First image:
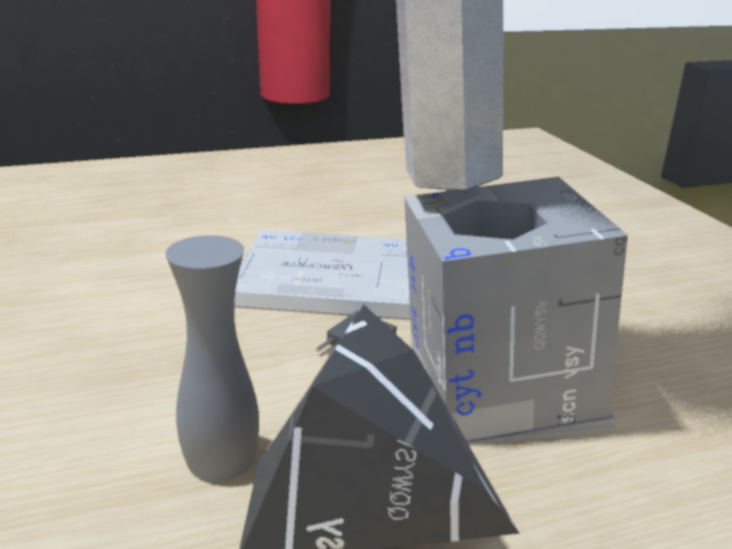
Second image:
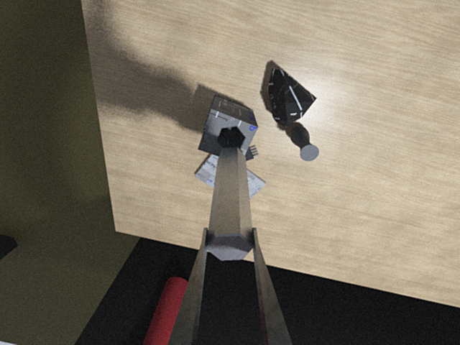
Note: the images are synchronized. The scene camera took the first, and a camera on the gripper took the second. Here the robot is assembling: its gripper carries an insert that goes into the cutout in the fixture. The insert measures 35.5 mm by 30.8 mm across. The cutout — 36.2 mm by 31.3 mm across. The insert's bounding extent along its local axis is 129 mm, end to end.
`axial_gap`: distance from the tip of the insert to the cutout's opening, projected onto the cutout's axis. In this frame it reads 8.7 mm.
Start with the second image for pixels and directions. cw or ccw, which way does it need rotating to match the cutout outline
ccw

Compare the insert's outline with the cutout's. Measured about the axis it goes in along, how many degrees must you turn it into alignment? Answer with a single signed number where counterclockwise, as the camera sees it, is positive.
+2.6 degrees

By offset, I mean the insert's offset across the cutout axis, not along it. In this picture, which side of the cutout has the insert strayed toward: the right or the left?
It has strayed toward the right.

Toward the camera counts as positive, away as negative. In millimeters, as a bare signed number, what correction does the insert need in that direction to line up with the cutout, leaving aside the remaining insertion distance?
21.0

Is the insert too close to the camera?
No.

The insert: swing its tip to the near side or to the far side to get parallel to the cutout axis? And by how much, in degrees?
1.8° to the far side

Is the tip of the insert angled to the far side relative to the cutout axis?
No
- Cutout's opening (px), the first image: x=493, y=216
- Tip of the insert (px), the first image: x=453, y=176
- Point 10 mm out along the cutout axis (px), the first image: x=493, y=188
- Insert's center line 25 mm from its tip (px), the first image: x=451, y=105
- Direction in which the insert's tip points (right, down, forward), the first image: [0.08, 0.90, 0.43]
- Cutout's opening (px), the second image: x=230, y=139
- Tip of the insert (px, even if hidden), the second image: x=231, y=157
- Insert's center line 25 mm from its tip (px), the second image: x=231, y=168
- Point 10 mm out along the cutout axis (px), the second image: x=230, y=143
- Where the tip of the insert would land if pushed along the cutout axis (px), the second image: x=231, y=154
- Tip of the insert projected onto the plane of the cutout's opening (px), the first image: x=453, y=199

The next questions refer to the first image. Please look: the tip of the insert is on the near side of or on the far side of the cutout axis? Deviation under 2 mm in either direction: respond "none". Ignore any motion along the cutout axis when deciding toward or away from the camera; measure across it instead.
Far side

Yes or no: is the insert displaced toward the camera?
No
